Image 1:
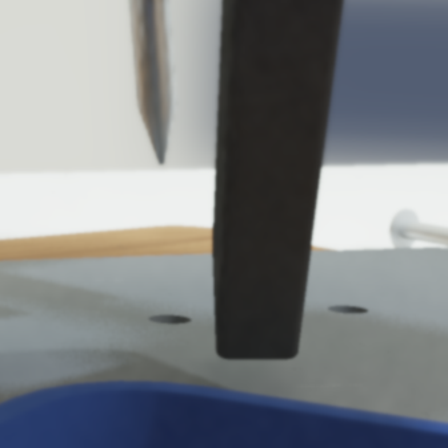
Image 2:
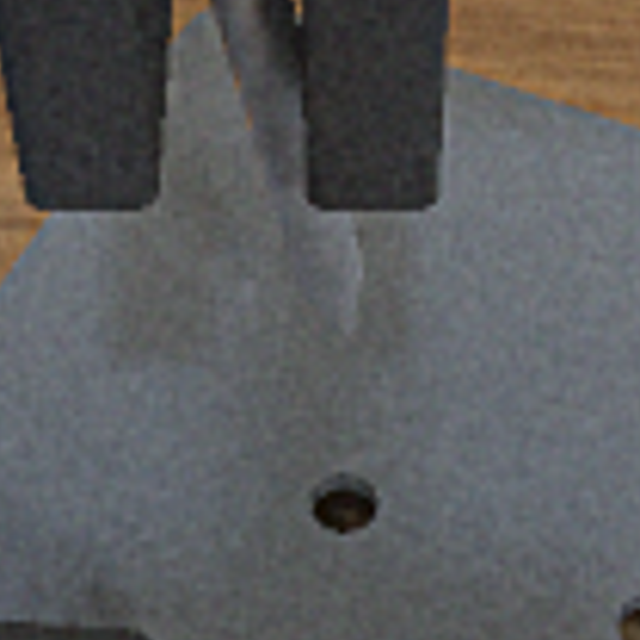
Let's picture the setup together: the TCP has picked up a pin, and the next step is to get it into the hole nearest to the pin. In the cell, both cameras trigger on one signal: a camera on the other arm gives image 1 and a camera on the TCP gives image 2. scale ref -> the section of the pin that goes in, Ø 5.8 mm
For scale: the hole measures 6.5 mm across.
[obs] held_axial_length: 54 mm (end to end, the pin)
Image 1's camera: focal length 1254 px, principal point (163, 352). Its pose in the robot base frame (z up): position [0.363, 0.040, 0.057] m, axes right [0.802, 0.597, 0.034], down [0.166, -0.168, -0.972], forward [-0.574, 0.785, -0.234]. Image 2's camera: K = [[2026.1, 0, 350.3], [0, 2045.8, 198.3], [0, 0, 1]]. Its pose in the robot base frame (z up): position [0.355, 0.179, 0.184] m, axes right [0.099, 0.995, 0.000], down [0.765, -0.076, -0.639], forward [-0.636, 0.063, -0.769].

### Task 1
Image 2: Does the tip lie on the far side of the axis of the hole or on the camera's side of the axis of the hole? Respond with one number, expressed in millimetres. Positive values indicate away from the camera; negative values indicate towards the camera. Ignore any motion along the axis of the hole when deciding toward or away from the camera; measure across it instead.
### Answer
3.0

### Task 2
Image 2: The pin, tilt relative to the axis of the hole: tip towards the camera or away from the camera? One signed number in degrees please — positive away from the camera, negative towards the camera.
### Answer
0
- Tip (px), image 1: (161, 164)
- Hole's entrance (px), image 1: (169, 319)
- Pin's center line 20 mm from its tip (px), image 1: (150, 25)
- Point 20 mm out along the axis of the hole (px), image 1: (174, 185)
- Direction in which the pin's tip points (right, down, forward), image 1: [0.08, 0.93, 0.35]
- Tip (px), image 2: (346, 333)
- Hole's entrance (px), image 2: (343, 502)
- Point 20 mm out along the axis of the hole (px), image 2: (343, 380)
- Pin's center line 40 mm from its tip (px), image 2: (253, 6)
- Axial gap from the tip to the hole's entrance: 22.8 mm
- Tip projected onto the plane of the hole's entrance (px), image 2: (346, 475)
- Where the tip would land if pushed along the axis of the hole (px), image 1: (156, 315)
